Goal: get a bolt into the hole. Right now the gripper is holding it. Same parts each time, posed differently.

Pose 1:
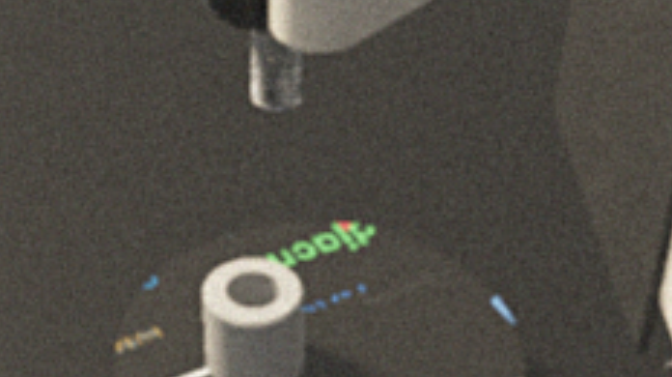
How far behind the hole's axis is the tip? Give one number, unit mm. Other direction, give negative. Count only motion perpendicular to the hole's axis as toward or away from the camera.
+2.0
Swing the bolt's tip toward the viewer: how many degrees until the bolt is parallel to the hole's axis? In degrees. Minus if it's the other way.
+1
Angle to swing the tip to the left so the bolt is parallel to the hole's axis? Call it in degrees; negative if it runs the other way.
-2
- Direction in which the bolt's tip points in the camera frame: [0.05, 0.87, 0.49]

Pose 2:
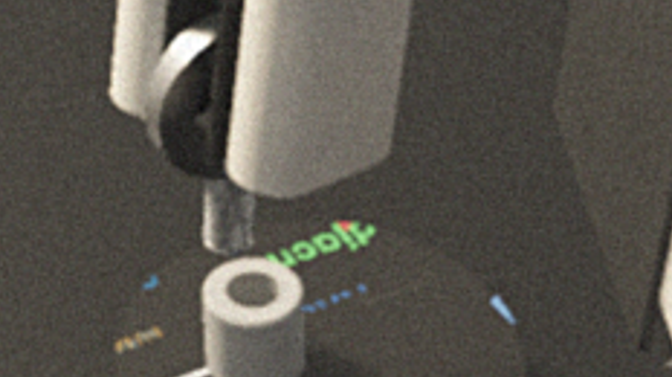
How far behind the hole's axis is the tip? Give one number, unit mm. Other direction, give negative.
-2.6
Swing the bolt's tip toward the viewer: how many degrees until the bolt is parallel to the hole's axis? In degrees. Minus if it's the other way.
+1
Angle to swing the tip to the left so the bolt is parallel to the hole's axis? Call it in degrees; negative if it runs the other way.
-4
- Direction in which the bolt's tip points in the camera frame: [0.01, 0.87, 0.49]

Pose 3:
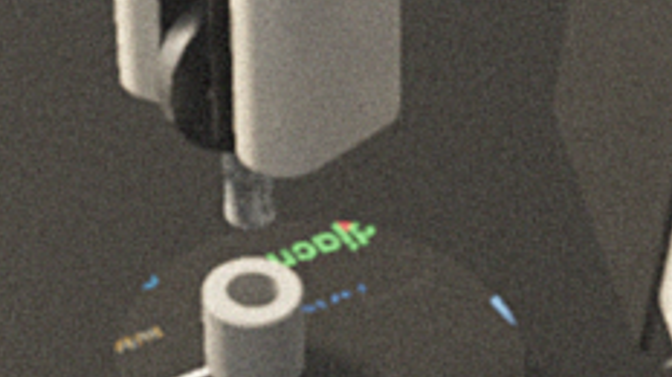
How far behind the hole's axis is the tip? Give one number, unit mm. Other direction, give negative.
0.0
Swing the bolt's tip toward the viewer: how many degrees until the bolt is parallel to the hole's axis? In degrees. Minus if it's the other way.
0
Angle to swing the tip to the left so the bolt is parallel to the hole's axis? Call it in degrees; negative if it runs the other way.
0
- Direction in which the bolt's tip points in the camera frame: [0.08, 0.88, 0.47]

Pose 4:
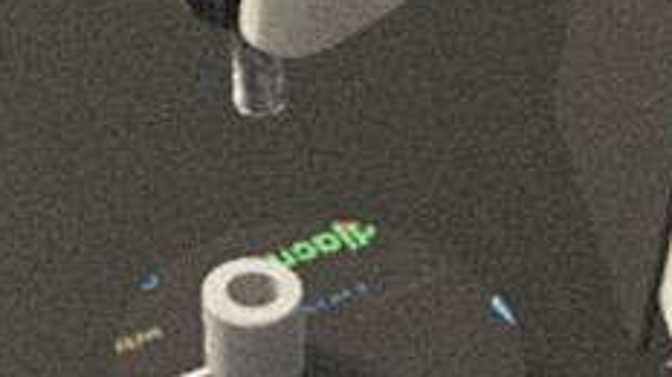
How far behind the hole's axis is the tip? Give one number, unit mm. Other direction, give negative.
-0.6
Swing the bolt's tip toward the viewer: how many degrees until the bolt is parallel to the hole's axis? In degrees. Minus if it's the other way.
-4
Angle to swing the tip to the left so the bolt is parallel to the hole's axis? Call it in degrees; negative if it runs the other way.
+1
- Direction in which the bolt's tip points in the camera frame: [0.09, 0.91, 0.40]

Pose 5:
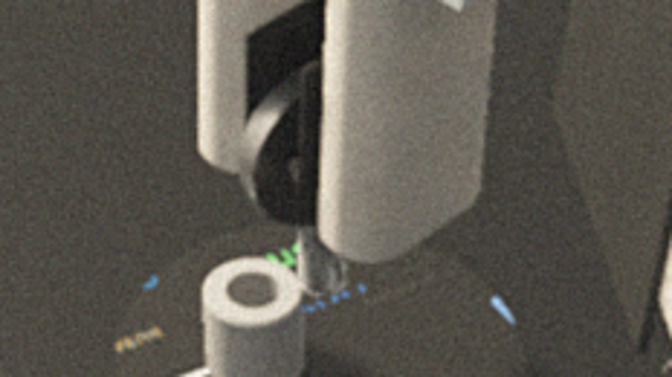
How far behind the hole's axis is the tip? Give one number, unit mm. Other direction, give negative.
-1.8
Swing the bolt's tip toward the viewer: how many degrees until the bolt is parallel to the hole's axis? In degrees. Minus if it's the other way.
+3
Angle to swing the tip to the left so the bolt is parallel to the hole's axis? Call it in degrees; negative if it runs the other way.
-2
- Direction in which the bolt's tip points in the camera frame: [0.05, 0.85, 0.52]

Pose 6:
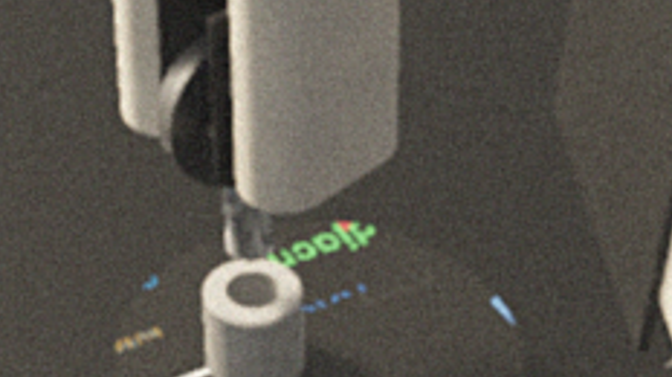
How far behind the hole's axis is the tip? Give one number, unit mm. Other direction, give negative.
+0.1
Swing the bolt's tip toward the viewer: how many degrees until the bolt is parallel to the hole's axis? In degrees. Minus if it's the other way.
0
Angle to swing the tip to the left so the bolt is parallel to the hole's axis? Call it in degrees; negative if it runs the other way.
0
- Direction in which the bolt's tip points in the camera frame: [0.08, 0.88, 0.47]

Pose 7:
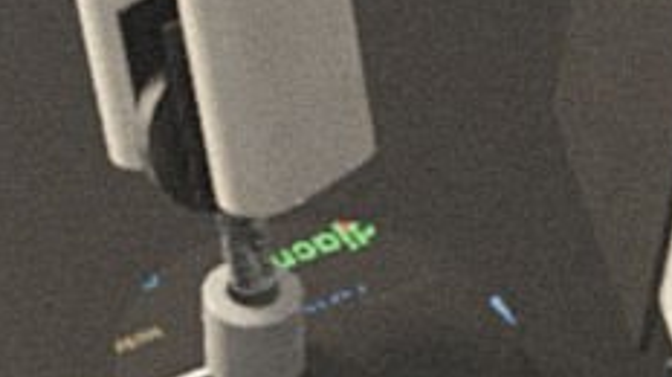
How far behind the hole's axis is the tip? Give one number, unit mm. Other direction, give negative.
+0.2
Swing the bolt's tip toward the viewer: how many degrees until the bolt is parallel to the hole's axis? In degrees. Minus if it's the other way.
-9
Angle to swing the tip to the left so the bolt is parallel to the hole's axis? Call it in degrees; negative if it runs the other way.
+8
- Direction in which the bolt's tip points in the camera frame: [0.20, 0.93, 0.31]

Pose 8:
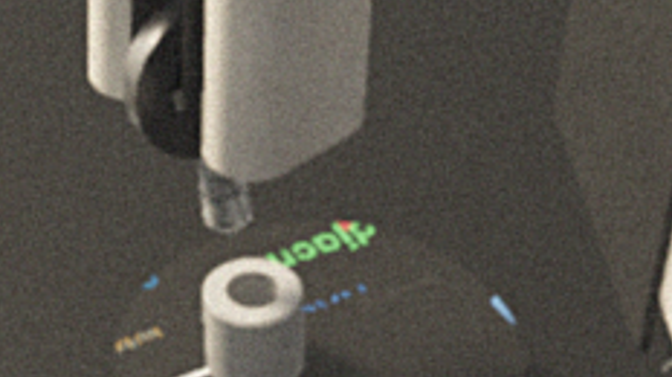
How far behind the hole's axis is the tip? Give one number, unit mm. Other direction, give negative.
+2.6
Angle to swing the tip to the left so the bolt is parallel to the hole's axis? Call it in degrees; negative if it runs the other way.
+4
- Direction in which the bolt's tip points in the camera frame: [0.14, 0.87, 0.47]
